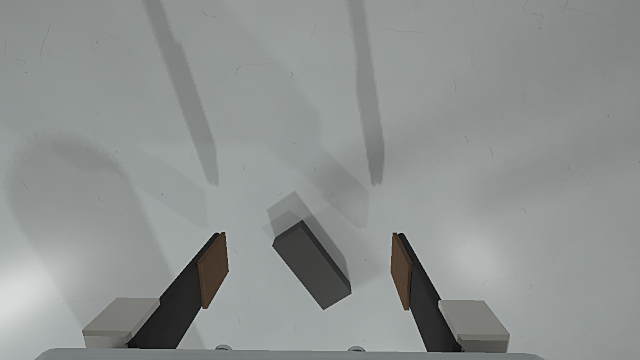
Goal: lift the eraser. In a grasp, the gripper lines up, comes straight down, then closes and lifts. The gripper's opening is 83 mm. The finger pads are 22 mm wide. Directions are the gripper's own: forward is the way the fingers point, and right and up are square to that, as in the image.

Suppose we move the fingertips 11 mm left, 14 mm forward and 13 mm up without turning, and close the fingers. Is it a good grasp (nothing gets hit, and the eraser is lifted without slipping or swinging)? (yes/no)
no

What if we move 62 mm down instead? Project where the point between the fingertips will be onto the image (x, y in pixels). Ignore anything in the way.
(310, 354)

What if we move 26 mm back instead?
(305, 280)
